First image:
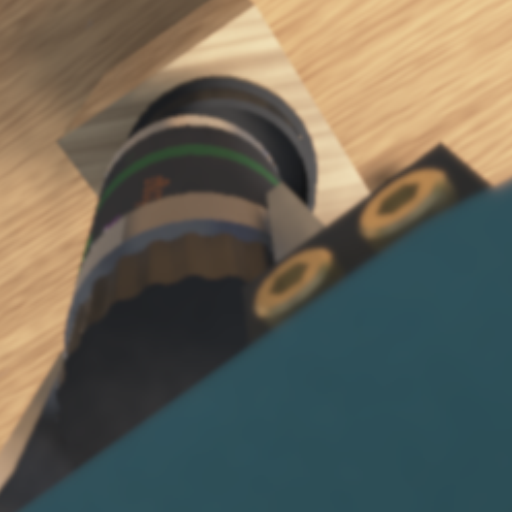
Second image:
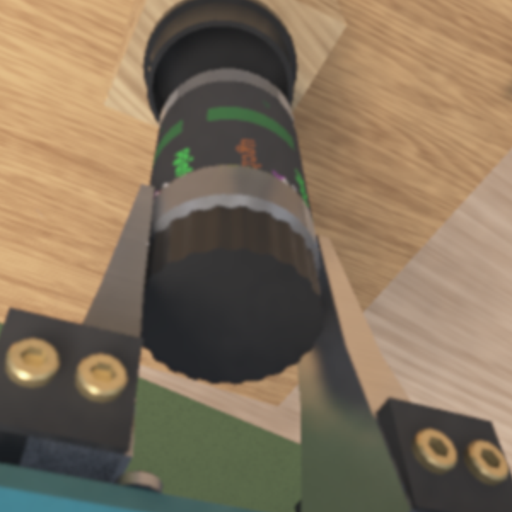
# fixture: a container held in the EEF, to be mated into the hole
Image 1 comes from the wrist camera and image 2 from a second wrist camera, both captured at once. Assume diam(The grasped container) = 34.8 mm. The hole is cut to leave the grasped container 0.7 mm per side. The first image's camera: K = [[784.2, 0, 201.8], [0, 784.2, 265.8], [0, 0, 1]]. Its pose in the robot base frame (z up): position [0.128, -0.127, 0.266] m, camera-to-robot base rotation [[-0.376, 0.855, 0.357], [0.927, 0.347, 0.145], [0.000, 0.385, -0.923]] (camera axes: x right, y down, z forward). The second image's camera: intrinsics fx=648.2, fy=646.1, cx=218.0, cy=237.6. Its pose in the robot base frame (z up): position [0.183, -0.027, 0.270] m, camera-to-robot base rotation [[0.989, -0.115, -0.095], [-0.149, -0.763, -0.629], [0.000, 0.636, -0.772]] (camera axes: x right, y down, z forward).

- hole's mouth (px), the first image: [220, 195]
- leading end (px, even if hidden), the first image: [191, 203]
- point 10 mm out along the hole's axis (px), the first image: [221, 210]
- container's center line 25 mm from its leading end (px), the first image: [195, 252]
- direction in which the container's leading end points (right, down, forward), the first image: [-0.04, -0.40, 0.92]
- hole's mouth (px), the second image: [220, 92]
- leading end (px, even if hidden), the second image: [226, 129]
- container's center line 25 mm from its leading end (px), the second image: [227, 180]
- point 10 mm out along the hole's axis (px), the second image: [220, 110]
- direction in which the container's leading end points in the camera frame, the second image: [0.01, -0.61, 0.79]
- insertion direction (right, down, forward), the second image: [0.00, -0.64, 0.77]
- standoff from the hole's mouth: 9.7 mm
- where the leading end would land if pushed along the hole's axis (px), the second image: [226, 111]
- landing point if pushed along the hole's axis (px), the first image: [192, 188]
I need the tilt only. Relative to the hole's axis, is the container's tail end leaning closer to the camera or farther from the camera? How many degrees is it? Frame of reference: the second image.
2° closer
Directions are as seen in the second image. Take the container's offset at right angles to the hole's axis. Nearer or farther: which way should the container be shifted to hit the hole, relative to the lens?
Nearer
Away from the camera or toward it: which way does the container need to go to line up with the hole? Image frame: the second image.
toward
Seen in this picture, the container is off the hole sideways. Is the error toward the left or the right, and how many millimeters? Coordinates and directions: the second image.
Toward the right, 1.6 mm
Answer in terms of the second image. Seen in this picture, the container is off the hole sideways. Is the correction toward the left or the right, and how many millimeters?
Toward the left, 1.6 mm
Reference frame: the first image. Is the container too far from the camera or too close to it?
Too close to the camera, by 1.5 mm.
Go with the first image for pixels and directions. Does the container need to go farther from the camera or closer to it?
Farther from the camera, by 1.5 mm.
